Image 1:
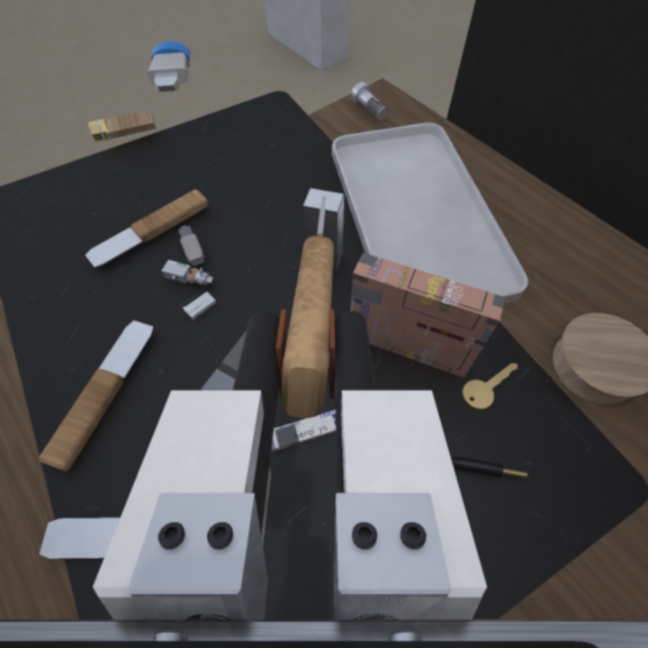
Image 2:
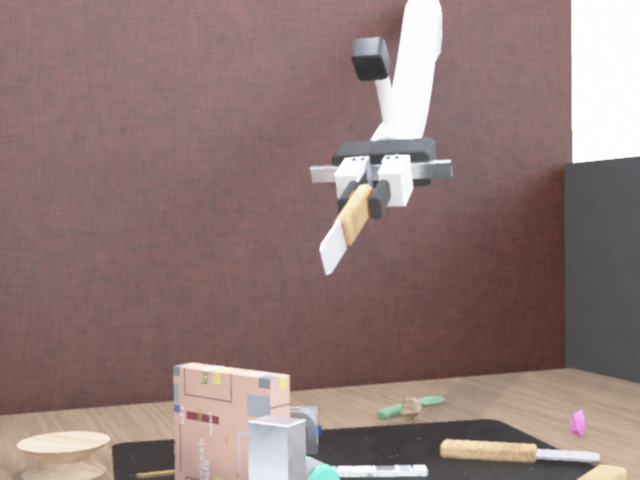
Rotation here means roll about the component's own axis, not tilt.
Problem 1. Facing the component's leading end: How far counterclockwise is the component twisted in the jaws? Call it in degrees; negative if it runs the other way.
5
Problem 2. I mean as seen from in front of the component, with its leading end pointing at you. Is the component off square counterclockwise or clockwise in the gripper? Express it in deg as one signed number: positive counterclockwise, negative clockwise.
5
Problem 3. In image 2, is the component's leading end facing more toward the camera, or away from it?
Toward
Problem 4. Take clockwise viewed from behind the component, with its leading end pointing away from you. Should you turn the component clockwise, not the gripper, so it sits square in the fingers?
No
